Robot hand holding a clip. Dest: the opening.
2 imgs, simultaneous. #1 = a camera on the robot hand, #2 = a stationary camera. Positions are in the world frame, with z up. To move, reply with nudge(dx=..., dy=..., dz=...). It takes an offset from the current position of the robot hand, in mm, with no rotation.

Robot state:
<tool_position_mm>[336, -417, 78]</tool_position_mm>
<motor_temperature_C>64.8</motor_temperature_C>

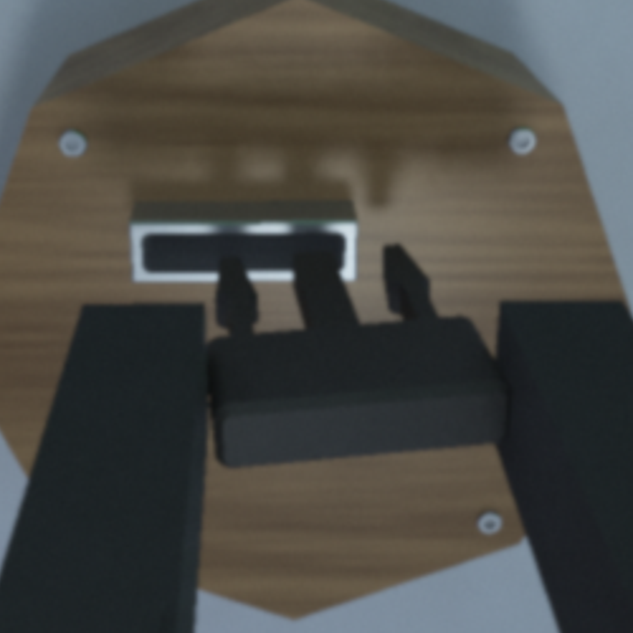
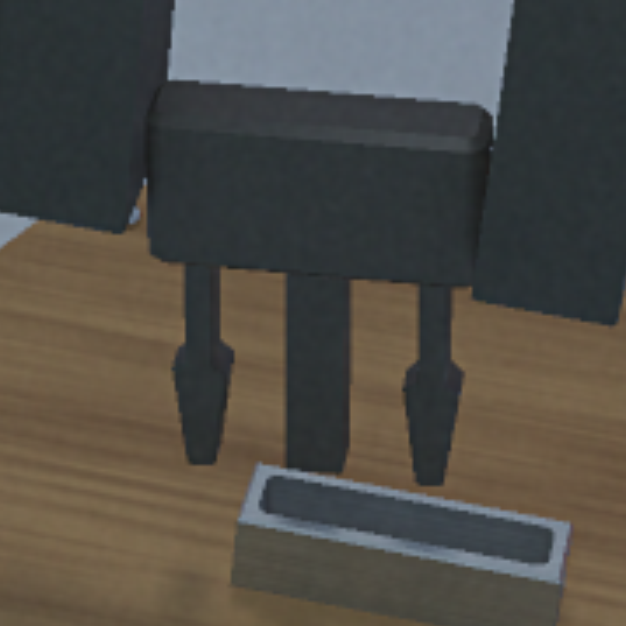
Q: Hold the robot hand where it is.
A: nudge(dx=0, dy=0, dz=0)
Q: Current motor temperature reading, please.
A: 64.8 C
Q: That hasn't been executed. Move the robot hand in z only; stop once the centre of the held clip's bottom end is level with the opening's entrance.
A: nudge(dx=0, dy=0, dz=-5)
